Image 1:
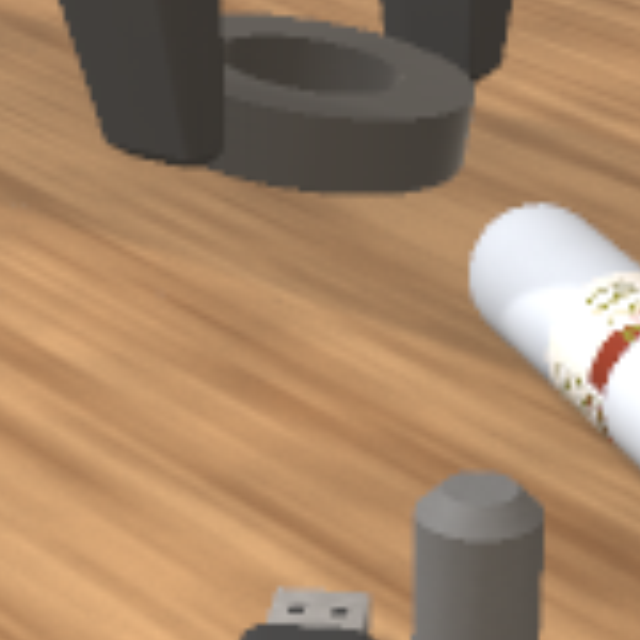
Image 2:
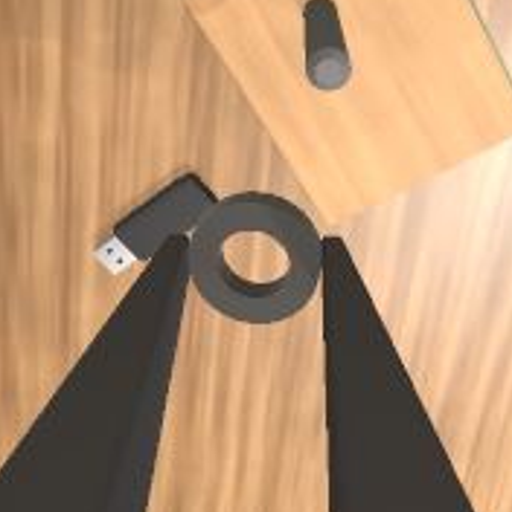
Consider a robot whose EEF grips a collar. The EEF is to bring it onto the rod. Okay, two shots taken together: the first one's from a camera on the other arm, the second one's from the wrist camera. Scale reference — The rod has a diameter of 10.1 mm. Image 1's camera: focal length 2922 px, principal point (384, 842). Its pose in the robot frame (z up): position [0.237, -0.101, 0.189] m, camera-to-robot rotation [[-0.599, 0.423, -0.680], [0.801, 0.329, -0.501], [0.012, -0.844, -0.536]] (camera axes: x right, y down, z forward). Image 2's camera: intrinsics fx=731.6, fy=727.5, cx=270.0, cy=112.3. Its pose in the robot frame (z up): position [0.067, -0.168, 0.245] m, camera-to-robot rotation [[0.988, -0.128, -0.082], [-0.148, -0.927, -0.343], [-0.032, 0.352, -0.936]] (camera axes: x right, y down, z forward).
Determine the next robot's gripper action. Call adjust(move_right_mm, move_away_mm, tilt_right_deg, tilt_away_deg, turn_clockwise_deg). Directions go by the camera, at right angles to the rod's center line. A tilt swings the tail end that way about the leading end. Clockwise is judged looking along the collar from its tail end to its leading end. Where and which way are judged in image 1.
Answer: adjust(15.0, -36.3, -8, -2, 0)
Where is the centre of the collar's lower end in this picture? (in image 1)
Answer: (298, 138)
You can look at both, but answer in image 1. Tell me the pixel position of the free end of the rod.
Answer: (480, 488)
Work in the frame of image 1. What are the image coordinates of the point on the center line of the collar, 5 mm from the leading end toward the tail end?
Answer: (306, 80)
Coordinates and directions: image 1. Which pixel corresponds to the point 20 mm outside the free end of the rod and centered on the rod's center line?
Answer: (488, 239)
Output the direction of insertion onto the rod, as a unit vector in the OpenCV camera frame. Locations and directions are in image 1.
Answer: [-0.01, 0.84, 0.54]
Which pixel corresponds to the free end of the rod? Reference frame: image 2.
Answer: (328, 72)
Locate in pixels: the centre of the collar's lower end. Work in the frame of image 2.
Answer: (258, 250)
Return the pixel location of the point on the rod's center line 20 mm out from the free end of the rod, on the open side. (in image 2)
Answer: (333, 103)
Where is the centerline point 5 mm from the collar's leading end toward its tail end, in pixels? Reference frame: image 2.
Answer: (253, 261)
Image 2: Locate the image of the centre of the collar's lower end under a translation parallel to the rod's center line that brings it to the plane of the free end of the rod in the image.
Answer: (261, 217)
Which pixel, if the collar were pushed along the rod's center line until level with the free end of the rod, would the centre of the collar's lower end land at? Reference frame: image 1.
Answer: (299, 306)
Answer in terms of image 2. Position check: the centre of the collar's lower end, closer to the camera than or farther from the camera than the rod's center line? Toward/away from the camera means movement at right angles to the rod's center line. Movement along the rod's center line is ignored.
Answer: farther
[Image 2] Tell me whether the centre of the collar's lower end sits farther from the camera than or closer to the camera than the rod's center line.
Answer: farther
